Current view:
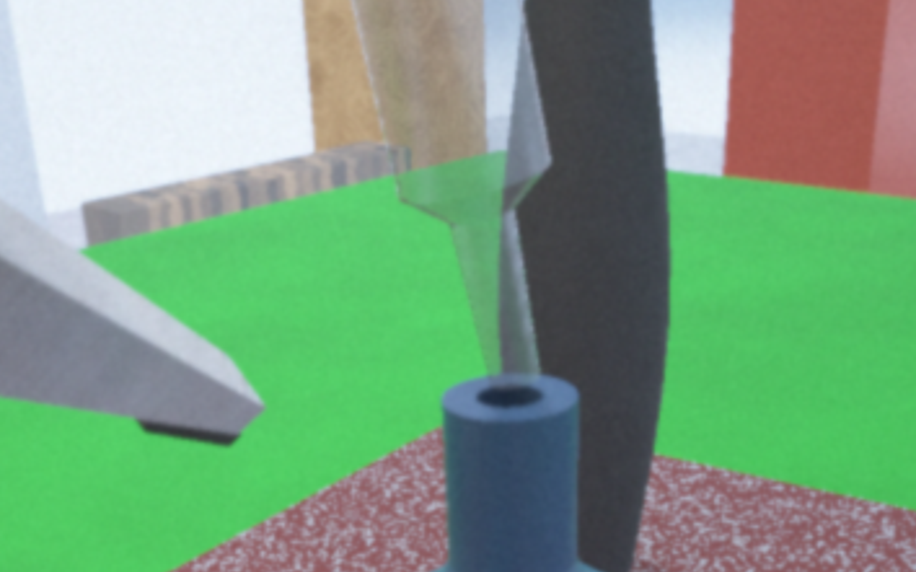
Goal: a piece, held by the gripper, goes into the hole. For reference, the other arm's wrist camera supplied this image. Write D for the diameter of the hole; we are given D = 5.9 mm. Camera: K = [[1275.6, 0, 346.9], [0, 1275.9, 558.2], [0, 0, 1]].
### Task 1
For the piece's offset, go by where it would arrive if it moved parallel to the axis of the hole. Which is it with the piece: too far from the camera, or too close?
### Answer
Too far from the camera, 1.8 mm.

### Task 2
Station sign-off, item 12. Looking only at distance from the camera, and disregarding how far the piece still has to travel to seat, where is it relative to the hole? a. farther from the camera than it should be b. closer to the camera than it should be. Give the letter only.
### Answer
a

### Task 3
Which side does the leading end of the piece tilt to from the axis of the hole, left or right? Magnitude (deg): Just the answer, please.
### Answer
10° right

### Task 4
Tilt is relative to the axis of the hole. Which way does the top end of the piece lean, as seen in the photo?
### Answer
Left

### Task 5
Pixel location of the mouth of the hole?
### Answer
(509, 396)

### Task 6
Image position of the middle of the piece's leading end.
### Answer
(515, 379)

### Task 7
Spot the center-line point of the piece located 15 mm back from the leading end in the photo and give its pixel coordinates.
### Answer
(480, 213)

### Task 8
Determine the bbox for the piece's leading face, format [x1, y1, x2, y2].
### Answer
[490, 369, 539, 389]

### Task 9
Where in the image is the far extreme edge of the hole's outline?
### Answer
(509, 384)

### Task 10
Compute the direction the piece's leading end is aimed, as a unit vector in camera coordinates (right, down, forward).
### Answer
[0.25, 0.86, 0.44]

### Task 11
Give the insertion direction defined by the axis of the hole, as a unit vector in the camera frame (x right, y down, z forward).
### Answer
[0.07, 0.89, 0.46]

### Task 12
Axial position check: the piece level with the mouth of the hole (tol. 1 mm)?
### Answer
Yes

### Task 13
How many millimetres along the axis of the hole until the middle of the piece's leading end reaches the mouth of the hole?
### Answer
0.9 mm

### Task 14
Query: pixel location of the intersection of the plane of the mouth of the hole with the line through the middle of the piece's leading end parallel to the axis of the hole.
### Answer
(515, 389)

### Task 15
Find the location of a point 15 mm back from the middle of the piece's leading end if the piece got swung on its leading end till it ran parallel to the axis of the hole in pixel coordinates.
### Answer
(512, 208)
